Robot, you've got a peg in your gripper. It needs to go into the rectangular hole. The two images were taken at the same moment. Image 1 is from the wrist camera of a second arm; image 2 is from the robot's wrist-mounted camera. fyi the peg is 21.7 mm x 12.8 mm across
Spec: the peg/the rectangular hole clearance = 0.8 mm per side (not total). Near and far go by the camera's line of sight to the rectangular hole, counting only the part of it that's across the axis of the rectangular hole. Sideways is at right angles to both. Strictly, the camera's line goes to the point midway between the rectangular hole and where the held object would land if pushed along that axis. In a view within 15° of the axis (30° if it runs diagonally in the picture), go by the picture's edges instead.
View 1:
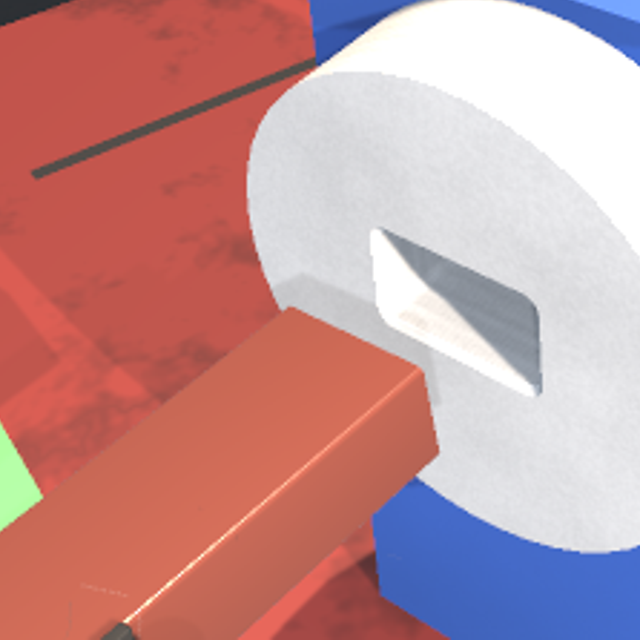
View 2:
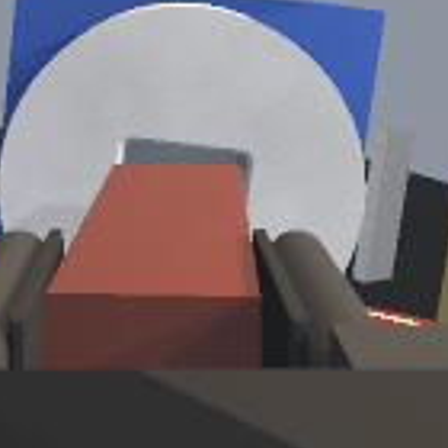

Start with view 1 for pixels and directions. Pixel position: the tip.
(362, 378)

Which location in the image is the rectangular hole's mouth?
(454, 311)

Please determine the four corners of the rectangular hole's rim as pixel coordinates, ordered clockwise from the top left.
(375, 230), (531, 304), (535, 394), (384, 317)

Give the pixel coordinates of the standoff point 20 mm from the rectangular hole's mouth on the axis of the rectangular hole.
(349, 411)

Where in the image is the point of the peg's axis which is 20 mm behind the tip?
(238, 482)

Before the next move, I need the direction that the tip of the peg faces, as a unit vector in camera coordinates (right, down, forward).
[0.69, -0.43, 0.59]

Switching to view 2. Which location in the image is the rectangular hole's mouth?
(181, 186)

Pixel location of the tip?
(176, 201)

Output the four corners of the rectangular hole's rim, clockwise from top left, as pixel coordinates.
(124, 141), (248, 156), (238, 230), (115, 216)

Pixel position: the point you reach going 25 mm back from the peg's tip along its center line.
(169, 243)

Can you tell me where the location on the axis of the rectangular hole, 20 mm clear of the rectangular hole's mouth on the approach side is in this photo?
(184, 214)

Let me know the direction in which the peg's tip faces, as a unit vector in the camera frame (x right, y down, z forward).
[0.06, -0.13, 0.99]

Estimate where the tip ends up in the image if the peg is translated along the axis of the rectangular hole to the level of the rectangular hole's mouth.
(174, 180)

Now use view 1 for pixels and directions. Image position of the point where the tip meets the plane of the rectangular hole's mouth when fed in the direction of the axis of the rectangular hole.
(444, 301)

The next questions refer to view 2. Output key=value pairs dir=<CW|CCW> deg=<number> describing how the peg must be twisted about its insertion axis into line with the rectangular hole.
dir=CW deg=7

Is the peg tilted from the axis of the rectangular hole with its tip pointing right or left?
Right

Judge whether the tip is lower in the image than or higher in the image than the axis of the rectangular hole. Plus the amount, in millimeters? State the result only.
1.1 mm higher

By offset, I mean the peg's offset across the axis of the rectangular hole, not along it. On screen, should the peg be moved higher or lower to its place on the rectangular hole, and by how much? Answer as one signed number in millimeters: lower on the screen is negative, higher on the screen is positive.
-1.1 mm

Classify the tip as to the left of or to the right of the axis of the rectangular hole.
Left

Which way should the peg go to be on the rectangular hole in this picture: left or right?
right

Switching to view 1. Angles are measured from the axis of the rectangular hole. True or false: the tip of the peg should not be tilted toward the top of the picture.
False

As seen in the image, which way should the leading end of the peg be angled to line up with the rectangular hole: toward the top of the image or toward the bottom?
top
